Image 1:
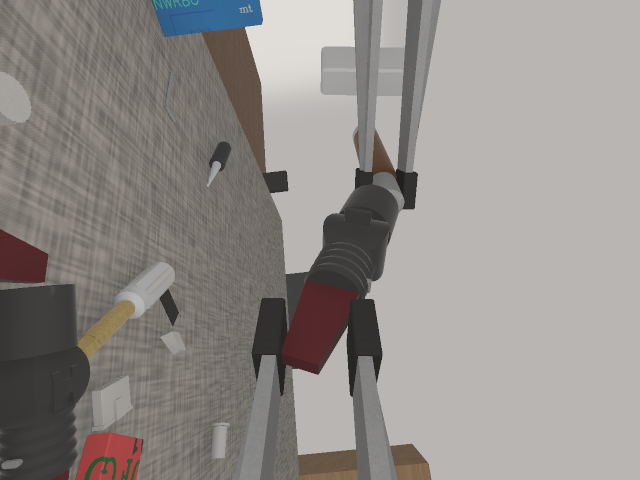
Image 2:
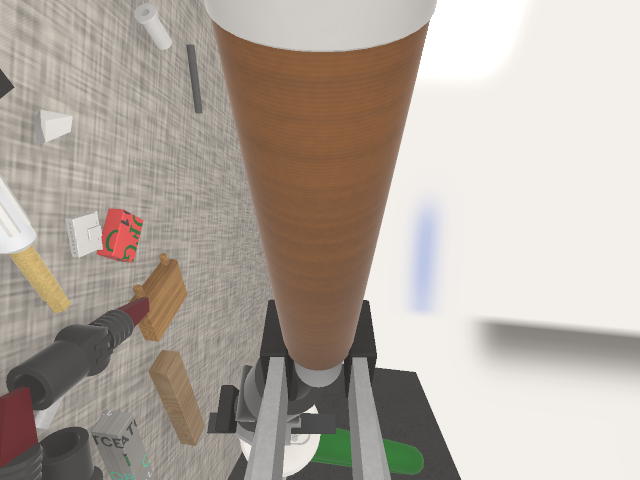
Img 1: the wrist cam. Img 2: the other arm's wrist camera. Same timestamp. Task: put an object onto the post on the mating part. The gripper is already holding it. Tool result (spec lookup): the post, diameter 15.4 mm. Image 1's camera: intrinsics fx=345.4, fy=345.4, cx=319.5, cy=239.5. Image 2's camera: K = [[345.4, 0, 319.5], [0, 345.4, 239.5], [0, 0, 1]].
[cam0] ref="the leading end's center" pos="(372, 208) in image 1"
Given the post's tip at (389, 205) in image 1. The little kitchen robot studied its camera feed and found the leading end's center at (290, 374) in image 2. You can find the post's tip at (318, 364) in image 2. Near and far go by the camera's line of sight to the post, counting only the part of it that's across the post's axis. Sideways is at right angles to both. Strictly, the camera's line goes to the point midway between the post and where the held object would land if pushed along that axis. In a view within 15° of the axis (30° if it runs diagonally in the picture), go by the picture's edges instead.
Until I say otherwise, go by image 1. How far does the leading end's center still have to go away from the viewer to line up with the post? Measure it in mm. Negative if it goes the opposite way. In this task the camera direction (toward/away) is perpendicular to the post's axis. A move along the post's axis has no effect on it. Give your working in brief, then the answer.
Image 1: leading end at (372, 208), post at (389, 205)
Image 2: leading end at (290, 374), post at (318, 364)
Let g be the gap along the axis, d the offset away from image 1's camera, and s the offset to the right in image 1
s ≈ -8.1 mm
In image 1 it looks -1.3 mm out along the axis: 0.5 g + 0.87 d + 0.04 s = -1.3
In image 2 it looks 3.5 mm out along the axis: 0.28 g - 0.9 d + 0.34 s = 3.5
Solving: g = 6.6 mm, d = -4.9 mm
Answer: +4.9
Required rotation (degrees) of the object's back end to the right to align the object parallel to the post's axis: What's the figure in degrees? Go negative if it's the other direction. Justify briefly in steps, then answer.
Leading end at (372, 208)
50 mm back along its center line: (342, 271)
If it were straight, that would be at (389, 276)
The difference has a component of 43.4 px to the left
At about 2.83 px/mm, that's 43.4 / 2.83 = 15.3 mm
Its back end leans asin(15.3 / 50) = 18° that way, so its leading end points to the right
Answer: +18
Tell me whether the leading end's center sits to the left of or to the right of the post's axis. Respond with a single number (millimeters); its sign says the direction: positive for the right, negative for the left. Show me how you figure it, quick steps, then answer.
Leading end at (372, 208), post at (389, 205)
Gap along the axis ≈ 6.6 mm
Pushed straight on, it lands at (370, 202)
Its miss has a component of 16.9 px to the left
Scale that way ≈ 2.09 px/mm
Offset = 16.9 / 2.09 = 8.1 mm
Answer: -8.1
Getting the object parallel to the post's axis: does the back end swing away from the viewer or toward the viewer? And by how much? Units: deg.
Away, 7°
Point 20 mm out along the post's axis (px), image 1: (396, 226)
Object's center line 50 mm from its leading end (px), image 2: (261, 402)
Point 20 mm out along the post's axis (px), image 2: (318, 379)
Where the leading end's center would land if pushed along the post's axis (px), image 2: (289, 369)
